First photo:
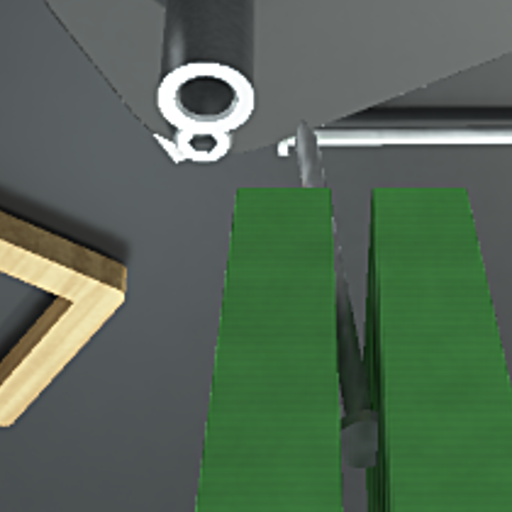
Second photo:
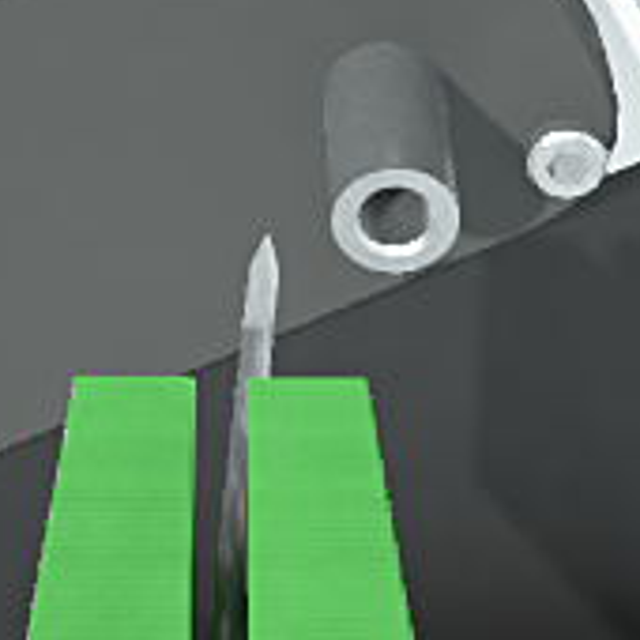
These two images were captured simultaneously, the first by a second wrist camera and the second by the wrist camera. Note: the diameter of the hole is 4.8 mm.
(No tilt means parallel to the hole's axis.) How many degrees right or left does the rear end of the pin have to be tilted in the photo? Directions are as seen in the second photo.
6° right.

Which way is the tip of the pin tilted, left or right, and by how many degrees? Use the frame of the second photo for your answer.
Right, 6 degrees

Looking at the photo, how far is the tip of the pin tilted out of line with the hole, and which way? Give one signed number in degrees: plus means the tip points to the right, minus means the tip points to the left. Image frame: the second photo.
6°

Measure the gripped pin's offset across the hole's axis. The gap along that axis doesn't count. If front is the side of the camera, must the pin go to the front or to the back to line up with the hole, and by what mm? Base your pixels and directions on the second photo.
To the back, 1.1 mm.

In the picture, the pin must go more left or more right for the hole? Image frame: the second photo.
More right

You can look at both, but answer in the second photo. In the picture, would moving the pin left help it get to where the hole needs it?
No

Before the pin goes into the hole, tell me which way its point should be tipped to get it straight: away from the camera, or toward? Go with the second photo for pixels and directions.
Away
